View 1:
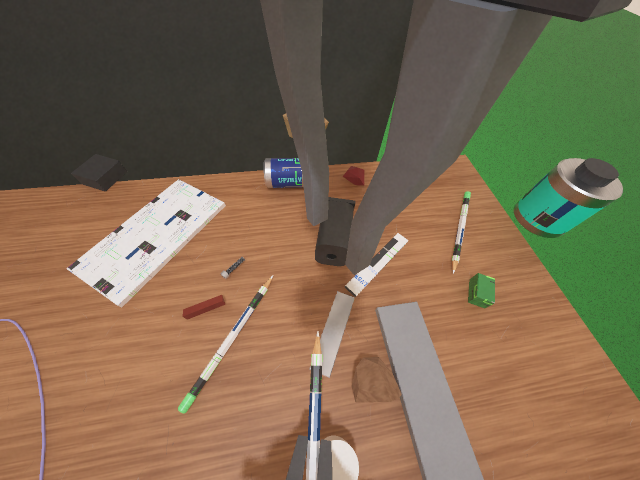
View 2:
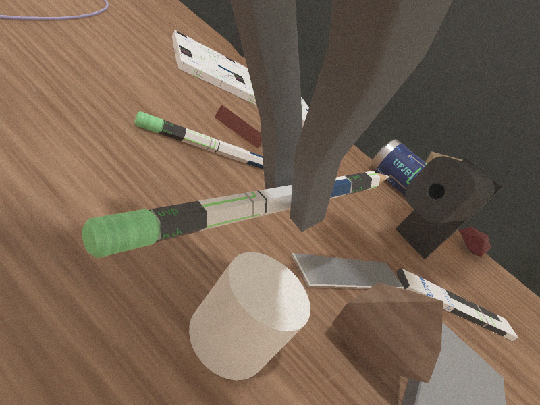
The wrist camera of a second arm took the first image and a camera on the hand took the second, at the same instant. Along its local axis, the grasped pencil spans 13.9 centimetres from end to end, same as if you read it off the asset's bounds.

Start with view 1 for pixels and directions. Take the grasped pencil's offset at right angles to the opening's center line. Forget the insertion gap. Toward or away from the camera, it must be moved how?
Away from the camera
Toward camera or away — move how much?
4.2 mm away from the camera.
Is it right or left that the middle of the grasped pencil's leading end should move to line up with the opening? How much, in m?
right, 0.0025 m
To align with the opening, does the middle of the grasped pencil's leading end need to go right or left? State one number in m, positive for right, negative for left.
0.0025
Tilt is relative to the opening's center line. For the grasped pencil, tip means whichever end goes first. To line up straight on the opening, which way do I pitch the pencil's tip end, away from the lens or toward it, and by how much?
Away from the lens, 5.9°
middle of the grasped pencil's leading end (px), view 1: (317, 331)
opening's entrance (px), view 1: (331, 256)
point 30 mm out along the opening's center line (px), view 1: (327, 286)
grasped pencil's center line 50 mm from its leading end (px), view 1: (315, 407)
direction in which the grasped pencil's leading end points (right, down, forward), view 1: [0.04, -0.89, 0.45]
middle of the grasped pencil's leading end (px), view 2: (387, 176)
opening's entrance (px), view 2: (435, 191)
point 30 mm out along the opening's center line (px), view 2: (417, 189)
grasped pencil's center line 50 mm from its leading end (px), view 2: (330, 188)
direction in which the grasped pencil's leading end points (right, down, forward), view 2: [0.66, -0.14, 0.74]
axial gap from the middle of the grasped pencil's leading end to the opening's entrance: 0.0696 m
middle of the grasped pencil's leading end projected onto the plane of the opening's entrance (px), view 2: (437, 183)
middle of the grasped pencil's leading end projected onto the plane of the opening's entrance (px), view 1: (328, 254)
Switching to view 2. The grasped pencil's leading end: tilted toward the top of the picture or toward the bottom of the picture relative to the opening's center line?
up
